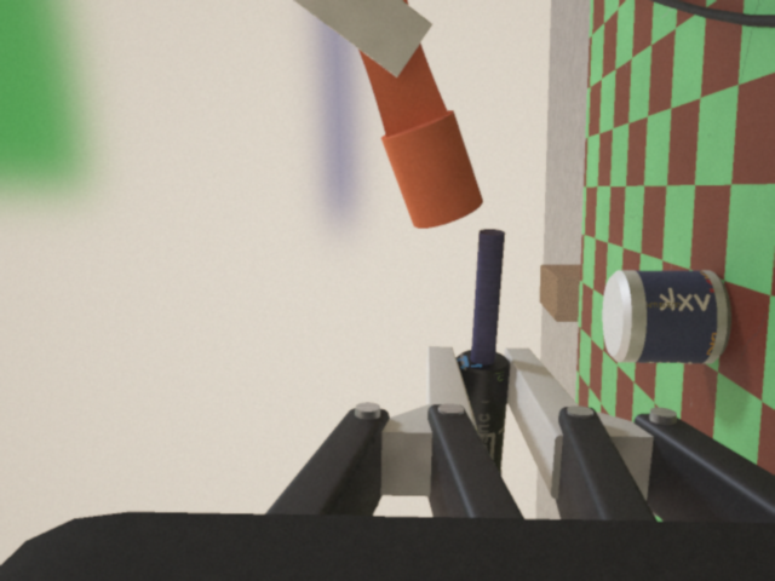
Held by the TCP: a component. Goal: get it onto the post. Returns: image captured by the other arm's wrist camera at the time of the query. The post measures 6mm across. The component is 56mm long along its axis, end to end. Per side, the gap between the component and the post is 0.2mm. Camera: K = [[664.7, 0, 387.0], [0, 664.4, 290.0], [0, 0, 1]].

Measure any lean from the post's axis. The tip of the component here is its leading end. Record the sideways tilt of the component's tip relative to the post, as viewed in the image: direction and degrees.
Right, 21°
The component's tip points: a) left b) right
b
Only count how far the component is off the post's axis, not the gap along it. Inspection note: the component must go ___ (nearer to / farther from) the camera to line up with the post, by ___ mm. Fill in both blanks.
Nearer to, 3 mm
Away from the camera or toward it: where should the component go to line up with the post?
Toward it
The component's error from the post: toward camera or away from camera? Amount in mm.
Away from camera, 3 mm.
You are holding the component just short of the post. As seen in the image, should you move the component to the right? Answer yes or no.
Yes
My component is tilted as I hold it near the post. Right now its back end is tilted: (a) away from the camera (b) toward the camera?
b
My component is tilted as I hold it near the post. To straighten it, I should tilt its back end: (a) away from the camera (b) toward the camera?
a
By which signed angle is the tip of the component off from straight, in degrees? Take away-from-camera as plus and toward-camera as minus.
+3°
